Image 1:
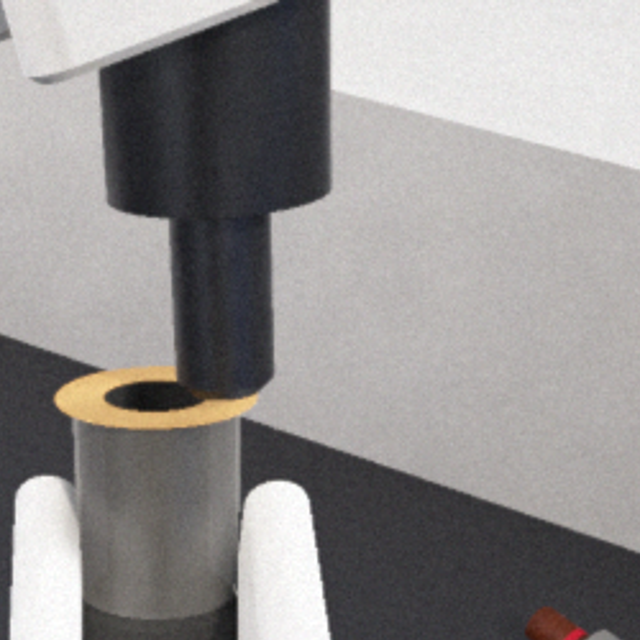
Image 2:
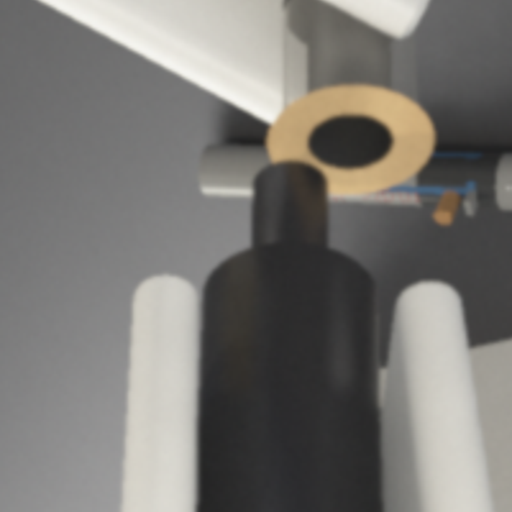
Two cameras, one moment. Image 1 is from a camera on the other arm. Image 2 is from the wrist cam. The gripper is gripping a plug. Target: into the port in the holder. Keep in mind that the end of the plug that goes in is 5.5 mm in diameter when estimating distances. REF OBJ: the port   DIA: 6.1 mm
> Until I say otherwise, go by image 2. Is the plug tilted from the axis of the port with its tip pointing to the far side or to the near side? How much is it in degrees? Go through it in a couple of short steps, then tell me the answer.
If it were straight, the plug would be seen about 51° from end-on
It's seen about 48° from end-on
Its back end leans 51 - 48 = 3° to the near side, so its tip points to the far side
Answer: Far side, 3°
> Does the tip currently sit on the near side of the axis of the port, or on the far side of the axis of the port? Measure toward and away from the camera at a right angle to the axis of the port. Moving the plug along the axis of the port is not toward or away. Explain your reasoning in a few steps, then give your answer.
Image 2: tip at x=290, y=177, port at x=350, y=141
Image 1: tip at x=225, y=389, port at x=156, y=396
Let g be the gap along the axis, d the offset away from image 2's camera, and s the offset to the right in image 2
s ≈ -4.3 mm
In image 2 it looks 2.4 mm out along the axis: 0.76 g + 0.65 d + 0.01 s = 2.4
In image 1 it looks 3.9 mm across the axis (right is positive): 0.91 d - 0.42 s = 3.9
Solving: g = 1.2 mm, d = 2.3 mm
Answer: Far side
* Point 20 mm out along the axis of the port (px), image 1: x=151, y=35
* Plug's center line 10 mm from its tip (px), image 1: x=219, y=211
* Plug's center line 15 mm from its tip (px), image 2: x=289, y=345
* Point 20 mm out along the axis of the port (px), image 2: x=353, y=378
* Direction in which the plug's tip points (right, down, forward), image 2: [0.05, -0.82, 0.56]
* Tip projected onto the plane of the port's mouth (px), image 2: x=290, y=164
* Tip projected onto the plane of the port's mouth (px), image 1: x=225, y=410
